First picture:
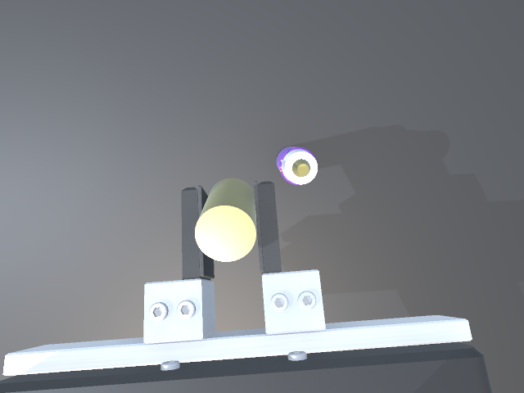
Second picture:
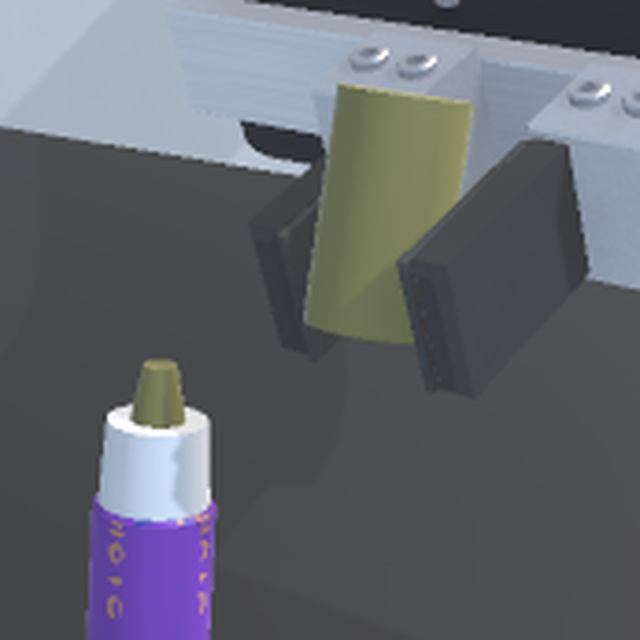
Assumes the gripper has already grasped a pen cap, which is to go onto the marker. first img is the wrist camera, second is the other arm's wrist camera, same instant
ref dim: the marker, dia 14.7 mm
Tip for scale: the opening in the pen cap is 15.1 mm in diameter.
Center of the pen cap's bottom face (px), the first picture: [232, 200]
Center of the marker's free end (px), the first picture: [303, 169]
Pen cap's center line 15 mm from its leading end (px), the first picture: [229, 215]
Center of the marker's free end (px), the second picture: [160, 364]
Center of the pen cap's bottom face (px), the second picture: [370, 330]
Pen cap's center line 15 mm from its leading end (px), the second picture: [388, 212]
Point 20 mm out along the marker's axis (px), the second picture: [166, 214]
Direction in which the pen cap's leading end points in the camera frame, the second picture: [-0.15, 0.98, 0.10]
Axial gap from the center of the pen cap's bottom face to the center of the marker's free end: 9.0 mm
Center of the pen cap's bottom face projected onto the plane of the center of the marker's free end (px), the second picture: [365, 399]
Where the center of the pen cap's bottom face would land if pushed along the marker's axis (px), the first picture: [234, 196]
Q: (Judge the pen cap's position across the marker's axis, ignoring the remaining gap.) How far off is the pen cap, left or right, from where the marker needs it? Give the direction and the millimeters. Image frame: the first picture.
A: 26.2 mm left
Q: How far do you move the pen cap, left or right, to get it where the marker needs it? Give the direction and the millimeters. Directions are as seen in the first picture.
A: 26.2 mm right
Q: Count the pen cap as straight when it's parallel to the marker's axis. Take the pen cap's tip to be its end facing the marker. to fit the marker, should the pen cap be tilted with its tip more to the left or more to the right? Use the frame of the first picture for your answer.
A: right
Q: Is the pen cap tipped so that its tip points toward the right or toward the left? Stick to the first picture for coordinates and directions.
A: Its tip points toward the left.
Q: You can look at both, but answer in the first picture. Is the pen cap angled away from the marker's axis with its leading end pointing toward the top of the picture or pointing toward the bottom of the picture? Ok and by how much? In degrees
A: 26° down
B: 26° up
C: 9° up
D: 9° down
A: C
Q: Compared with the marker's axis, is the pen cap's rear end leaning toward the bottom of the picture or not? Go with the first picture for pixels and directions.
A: Yes
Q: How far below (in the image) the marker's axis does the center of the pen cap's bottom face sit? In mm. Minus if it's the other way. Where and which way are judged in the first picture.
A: 10.5
